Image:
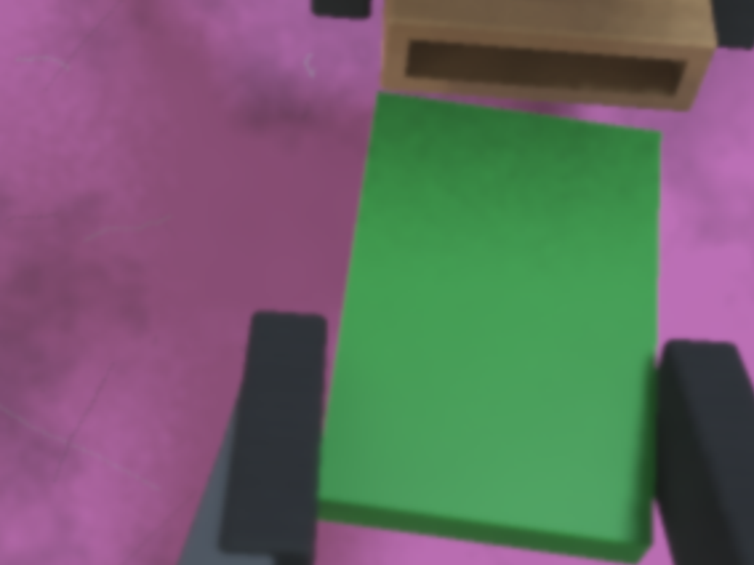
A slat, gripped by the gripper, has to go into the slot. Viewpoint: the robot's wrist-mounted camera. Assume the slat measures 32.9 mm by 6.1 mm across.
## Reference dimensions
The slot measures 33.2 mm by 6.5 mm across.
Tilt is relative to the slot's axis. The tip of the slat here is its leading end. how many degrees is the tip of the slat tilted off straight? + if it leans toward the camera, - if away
+3°

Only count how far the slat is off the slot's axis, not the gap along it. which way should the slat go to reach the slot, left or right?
right

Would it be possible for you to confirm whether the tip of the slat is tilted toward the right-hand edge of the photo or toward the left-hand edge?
It is tilted toward the right-hand edge.

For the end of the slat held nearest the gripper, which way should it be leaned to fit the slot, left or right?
right
